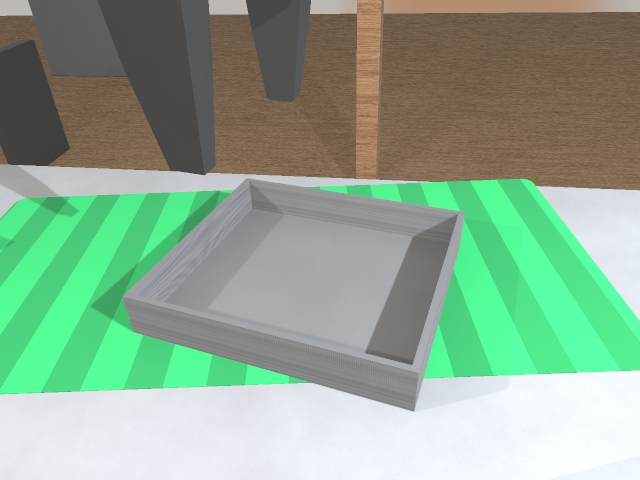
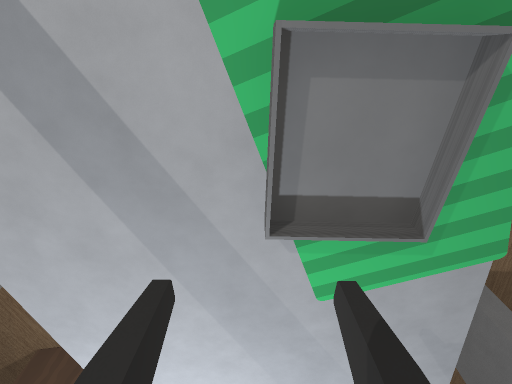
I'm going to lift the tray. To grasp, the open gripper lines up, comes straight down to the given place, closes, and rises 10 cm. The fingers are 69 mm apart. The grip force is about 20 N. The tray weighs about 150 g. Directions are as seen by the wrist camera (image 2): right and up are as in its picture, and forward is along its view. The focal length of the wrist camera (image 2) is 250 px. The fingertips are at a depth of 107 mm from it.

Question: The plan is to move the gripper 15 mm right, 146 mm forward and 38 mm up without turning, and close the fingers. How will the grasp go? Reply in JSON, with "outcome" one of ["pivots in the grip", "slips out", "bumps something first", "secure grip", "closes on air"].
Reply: {"outcome": "secure grip"}
